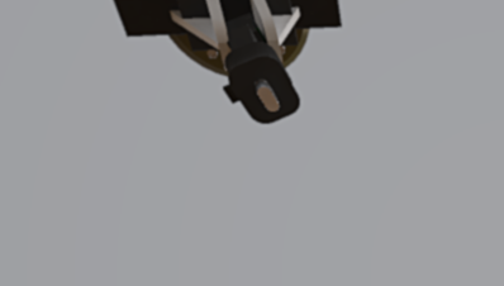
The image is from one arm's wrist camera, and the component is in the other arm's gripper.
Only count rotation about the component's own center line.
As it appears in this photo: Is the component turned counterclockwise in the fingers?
Yes
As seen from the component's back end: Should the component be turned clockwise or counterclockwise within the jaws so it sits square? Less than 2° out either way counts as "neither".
Counterclockwise
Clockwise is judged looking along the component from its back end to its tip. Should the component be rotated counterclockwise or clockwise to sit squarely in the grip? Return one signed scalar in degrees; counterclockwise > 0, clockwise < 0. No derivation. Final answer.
+18
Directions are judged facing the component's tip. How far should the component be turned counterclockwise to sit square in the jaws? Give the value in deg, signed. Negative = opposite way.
-18
